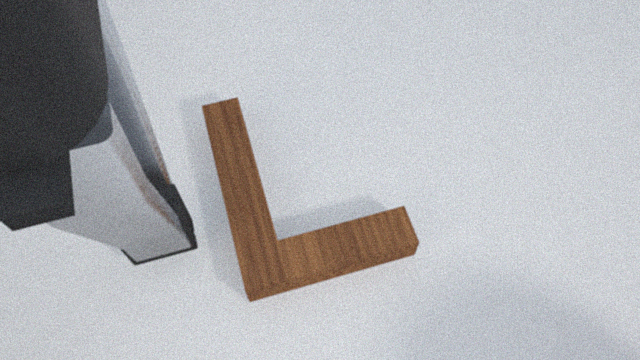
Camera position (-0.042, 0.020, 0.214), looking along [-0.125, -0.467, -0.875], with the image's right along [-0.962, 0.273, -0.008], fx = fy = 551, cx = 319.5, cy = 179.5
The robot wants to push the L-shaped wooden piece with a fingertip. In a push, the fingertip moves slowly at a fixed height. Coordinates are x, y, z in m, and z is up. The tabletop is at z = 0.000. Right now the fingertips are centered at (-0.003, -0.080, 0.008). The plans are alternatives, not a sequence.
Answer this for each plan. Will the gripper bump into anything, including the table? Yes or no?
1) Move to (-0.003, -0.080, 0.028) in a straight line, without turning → No
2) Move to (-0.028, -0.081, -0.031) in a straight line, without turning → Yes
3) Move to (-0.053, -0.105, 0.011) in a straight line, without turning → Yes
